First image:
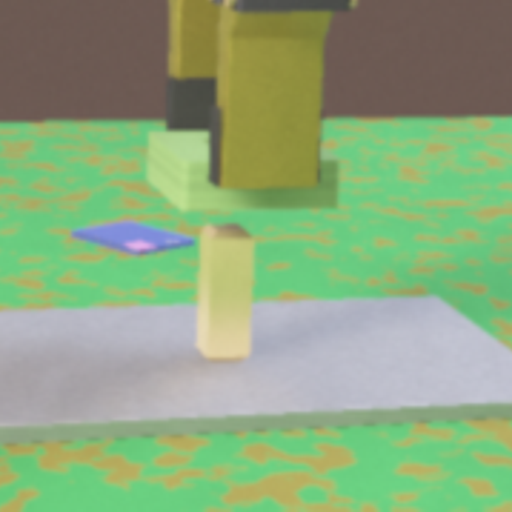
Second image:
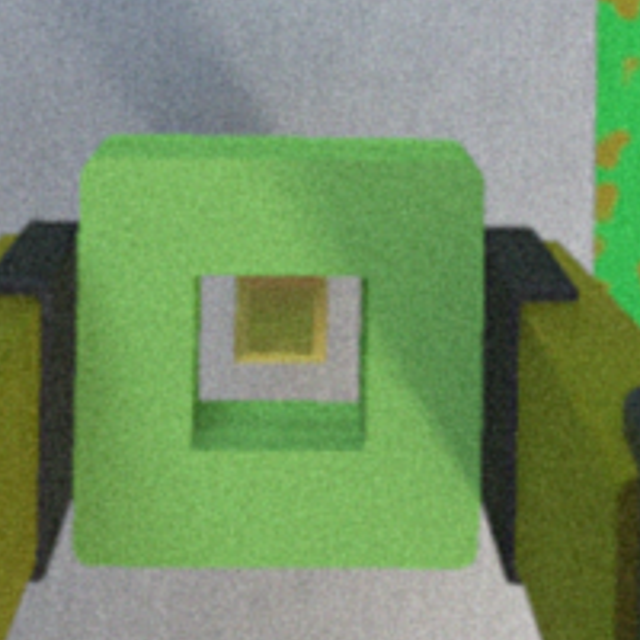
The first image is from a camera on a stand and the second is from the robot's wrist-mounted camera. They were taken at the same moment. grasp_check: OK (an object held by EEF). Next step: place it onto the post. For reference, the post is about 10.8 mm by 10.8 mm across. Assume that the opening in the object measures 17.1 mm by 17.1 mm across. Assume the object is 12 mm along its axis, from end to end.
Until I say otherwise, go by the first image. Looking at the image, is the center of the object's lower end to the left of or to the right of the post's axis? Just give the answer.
Right
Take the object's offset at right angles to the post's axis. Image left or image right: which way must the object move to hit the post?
Image left
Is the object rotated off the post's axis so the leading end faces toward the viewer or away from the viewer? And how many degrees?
0°
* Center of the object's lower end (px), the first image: (240, 193)
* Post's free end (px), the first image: (227, 227)
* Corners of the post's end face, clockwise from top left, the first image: (209, 224), (238, 223), (246, 230), (216, 230)
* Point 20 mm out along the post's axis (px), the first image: (230, 147)
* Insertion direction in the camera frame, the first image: [-0.04, 1.00, 0.02]
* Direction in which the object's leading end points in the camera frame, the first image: [-0.04, 1.00, 0.02]
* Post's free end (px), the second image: (280, 321)
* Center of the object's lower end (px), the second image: (280, 320)
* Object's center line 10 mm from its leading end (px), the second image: (279, 355)
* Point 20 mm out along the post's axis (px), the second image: (280, 392)
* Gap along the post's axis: 8 mm
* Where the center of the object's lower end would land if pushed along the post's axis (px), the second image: (280, 295)
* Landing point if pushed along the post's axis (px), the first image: (239, 226)
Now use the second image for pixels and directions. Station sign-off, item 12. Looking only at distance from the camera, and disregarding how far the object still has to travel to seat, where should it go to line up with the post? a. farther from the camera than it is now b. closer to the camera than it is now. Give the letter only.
a
